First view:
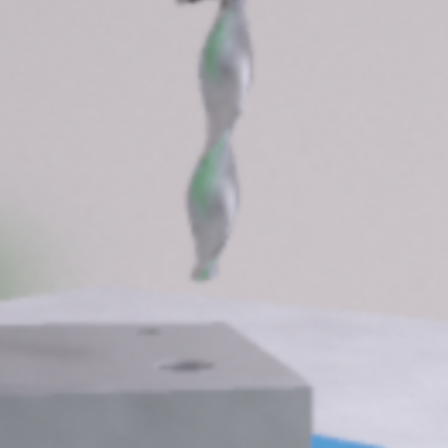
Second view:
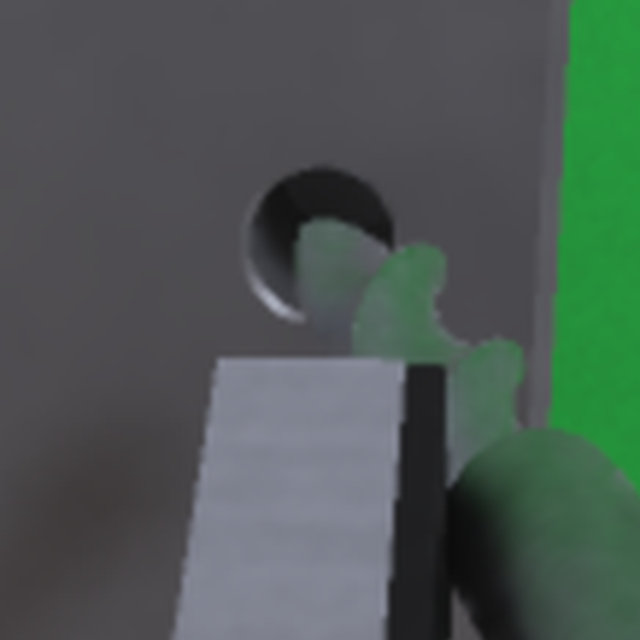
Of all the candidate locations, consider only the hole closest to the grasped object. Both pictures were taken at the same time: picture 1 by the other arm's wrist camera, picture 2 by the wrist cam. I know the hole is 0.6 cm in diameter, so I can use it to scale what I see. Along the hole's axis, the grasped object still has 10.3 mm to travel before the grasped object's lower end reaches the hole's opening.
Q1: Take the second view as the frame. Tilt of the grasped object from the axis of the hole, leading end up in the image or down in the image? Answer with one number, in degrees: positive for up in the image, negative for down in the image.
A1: -2
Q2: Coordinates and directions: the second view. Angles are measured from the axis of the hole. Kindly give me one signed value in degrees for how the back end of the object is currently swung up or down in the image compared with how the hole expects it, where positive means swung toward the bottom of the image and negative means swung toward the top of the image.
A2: -2°
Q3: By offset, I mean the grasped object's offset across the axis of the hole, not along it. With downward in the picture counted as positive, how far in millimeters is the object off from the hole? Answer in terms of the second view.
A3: -1.6 mm
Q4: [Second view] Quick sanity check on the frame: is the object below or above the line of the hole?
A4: Above
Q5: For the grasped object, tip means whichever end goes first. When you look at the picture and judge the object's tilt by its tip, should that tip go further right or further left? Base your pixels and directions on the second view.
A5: The tip should go further right.
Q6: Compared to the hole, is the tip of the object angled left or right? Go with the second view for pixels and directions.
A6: Left.
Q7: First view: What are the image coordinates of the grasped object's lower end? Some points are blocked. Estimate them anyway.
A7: [205, 274]
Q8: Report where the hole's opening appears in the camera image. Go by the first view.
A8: [184, 365]
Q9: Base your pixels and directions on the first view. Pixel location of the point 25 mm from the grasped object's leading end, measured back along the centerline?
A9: [228, 41]
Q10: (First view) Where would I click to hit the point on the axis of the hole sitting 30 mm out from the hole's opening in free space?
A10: [185, 86]
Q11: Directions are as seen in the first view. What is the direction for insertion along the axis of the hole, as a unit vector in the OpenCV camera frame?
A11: [-0.05, 0.98, 0.21]
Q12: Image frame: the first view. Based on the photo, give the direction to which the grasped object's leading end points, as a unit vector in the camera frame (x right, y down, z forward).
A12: [-0.18, 0.91, 0.38]
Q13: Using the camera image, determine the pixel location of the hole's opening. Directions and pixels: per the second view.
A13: [321, 243]
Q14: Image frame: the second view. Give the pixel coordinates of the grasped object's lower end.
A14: [359, 268]
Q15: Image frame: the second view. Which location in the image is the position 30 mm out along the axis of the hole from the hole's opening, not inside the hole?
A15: [239, 486]
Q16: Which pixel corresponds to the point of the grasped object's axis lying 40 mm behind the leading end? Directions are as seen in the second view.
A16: [604, 628]
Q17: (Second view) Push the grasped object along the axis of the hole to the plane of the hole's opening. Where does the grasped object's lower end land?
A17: [377, 203]
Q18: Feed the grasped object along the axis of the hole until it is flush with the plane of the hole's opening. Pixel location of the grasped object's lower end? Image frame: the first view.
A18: [204, 368]
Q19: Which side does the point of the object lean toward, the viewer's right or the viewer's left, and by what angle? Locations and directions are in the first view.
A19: The viewer's left, 5°
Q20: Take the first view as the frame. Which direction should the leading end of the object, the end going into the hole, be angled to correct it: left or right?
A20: right
